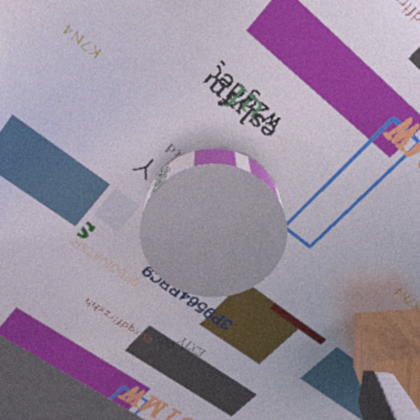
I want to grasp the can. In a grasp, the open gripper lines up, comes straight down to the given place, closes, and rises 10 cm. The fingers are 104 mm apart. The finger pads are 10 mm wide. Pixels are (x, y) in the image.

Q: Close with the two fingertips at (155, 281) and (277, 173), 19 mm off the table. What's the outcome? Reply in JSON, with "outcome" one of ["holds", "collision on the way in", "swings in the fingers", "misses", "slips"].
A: {"outcome": "holds"}
